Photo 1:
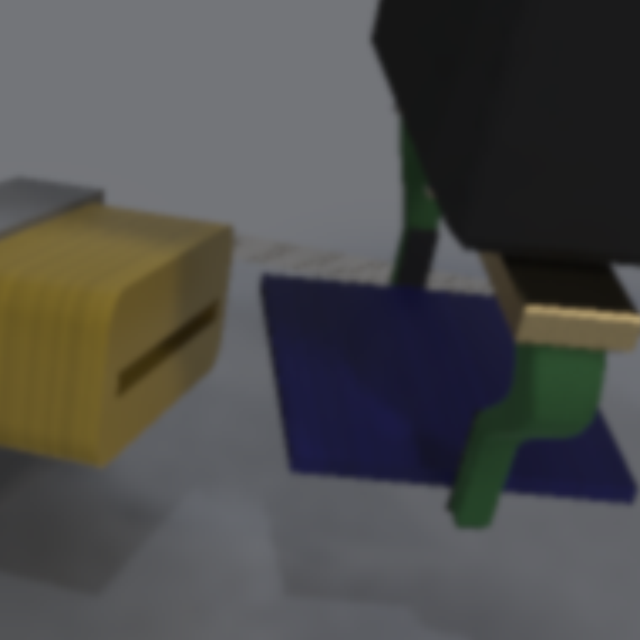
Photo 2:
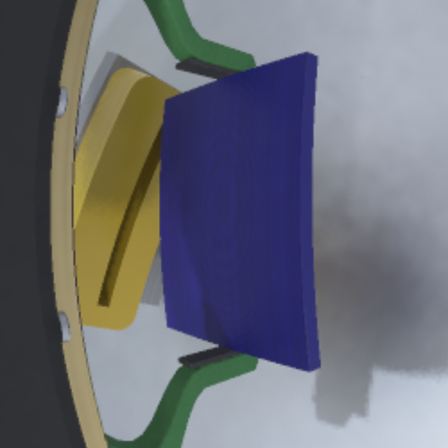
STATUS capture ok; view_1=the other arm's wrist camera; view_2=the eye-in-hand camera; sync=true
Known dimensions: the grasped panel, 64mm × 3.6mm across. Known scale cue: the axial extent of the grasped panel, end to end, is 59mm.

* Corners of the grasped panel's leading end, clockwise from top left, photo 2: (164,99), (174,101), (176,324), (166,327)
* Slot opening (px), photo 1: (172,343)
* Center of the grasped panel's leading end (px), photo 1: (274,363)

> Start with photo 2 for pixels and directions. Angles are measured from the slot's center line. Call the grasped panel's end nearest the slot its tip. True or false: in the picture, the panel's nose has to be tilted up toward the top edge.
True

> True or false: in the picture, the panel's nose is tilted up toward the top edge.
False

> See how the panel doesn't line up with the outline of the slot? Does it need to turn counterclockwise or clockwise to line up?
clockwise

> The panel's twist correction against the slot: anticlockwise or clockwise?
The twist correction is clockwise.
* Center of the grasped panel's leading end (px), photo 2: (164,213)
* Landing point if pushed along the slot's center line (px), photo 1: (182,346)
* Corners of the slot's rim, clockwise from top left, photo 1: (118,373), (218,297), (216,319), (115,400)
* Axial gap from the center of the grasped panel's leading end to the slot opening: 1.80 cm
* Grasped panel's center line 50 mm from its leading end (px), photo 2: (276,212)
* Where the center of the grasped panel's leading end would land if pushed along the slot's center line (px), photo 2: (145,193)
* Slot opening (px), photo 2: (131,213)

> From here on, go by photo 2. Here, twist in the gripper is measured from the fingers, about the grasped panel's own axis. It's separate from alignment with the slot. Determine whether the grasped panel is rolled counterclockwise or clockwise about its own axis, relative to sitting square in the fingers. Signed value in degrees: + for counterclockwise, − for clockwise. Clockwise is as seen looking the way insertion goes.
0

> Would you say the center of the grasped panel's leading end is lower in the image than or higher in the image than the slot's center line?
Higher
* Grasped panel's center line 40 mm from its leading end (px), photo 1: (485,383)

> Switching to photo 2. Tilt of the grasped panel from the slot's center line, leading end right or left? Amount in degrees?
Left, 16°

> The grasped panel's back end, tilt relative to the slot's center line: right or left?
Right
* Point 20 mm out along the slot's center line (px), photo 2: (151,237)

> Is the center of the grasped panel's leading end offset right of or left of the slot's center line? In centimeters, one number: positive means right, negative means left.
+0.72

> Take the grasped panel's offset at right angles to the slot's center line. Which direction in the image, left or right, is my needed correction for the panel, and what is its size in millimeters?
Left, 7.2 mm
